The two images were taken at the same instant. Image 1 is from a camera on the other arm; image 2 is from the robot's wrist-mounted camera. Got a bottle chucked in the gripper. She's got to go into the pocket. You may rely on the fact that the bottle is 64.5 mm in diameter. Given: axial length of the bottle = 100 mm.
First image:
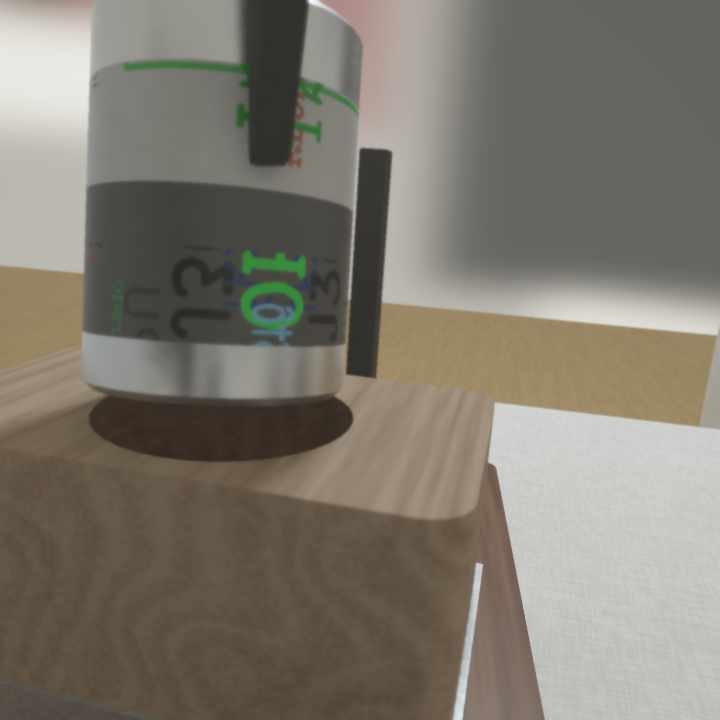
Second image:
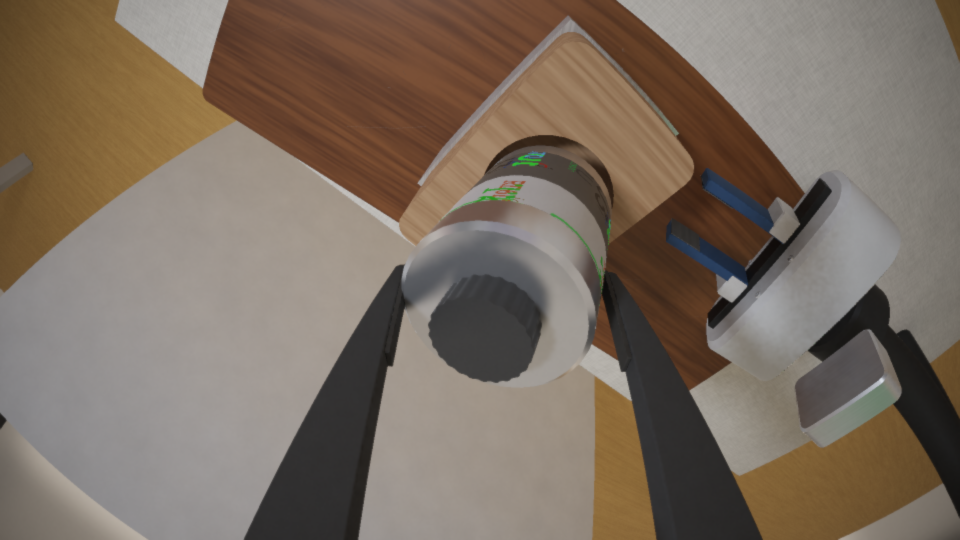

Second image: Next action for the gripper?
Tilt the bottle's back end 9 degrees to the right and 4 degrees further from the camera, pivoting on its leading end. Move the bottle 0.2 cm nearer to the camera. Then guide it straight in.
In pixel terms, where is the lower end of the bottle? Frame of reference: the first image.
(216, 387)
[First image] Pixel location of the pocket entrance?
(225, 411)
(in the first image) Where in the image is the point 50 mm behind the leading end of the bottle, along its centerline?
(225, 188)
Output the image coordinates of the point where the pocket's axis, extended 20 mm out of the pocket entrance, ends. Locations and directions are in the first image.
(227, 335)
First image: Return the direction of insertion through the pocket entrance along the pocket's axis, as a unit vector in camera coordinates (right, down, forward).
[-0.06, 0.97, 0.25]
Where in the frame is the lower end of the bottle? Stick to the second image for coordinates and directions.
(545, 209)
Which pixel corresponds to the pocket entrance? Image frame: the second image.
(546, 198)
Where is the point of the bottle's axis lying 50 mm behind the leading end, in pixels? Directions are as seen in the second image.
(520, 259)
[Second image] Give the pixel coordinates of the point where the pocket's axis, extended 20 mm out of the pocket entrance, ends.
(545, 218)
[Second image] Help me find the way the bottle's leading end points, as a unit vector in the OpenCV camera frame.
[0.32, -0.50, 0.80]
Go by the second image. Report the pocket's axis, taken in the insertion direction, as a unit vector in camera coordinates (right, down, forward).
[0.17, -0.59, 0.79]
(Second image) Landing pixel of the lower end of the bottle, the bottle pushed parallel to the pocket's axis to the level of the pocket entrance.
(545, 203)
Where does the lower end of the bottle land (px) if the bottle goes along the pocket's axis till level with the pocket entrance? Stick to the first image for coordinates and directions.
(216, 411)
